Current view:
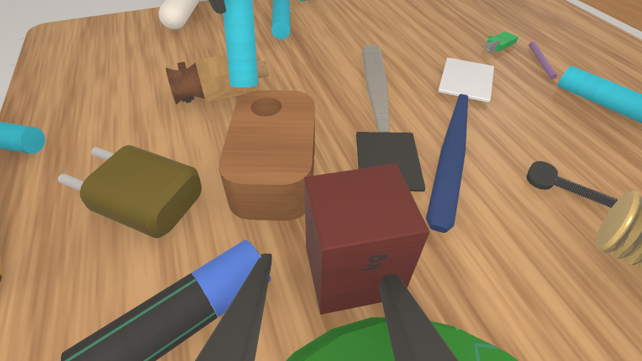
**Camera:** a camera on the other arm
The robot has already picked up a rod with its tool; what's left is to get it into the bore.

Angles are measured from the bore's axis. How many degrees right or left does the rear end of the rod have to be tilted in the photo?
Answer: 4° left.

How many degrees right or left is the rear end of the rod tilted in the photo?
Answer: 4° right.

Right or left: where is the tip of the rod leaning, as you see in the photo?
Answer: left

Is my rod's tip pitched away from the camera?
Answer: No.

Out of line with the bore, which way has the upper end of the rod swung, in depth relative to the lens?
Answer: Away from the lens

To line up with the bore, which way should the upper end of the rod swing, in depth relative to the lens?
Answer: Toward the lens

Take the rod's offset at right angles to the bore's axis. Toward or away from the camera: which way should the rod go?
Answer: Toward the camera

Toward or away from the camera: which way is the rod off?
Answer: Away from the camera

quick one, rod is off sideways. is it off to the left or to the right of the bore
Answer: to the left
